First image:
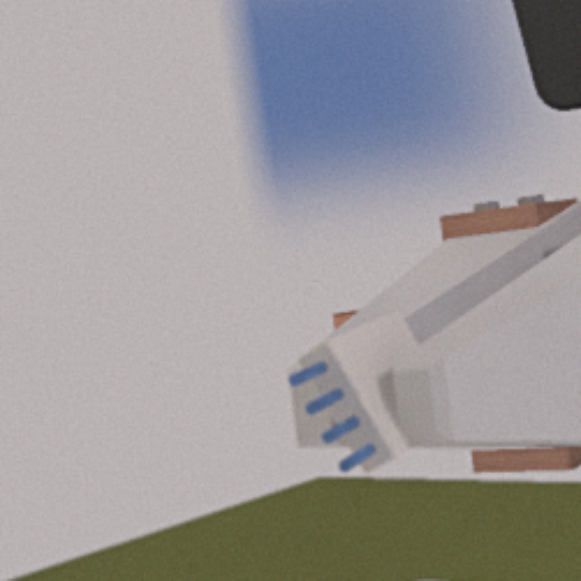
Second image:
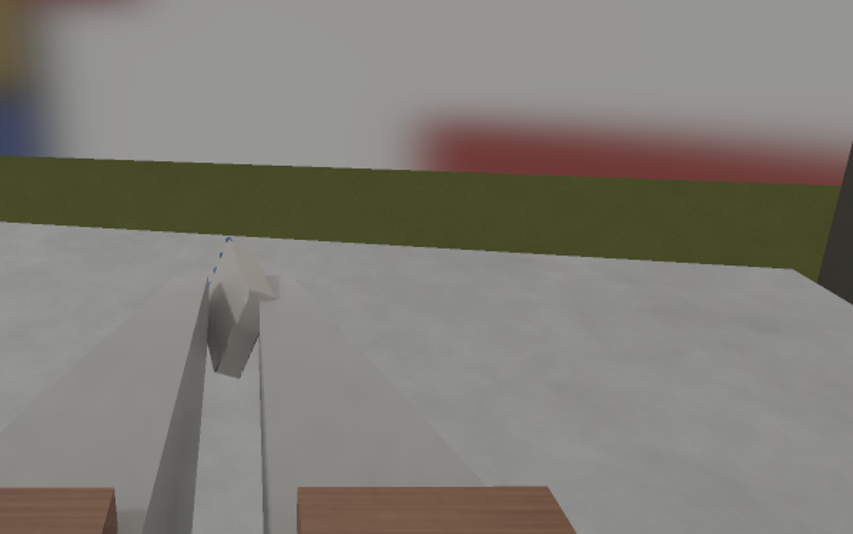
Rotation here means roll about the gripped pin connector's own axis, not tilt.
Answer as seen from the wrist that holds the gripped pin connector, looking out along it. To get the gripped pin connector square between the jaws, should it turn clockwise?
no

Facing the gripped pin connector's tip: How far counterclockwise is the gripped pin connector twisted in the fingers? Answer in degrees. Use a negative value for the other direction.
23.2

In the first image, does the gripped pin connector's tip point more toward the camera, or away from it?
toward

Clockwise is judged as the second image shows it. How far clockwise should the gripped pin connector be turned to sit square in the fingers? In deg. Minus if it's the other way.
-23.2

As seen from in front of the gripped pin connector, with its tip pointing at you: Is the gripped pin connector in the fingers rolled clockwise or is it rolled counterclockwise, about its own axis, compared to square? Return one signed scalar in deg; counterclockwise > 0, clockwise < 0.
23.2
